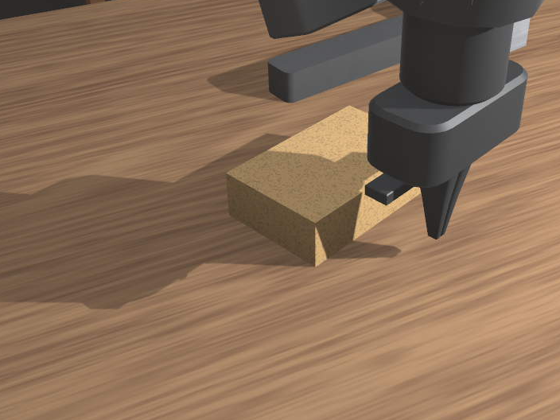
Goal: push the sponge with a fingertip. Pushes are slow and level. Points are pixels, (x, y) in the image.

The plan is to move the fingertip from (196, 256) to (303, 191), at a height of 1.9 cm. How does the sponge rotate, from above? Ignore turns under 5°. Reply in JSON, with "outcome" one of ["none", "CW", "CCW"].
{"outcome": "none"}
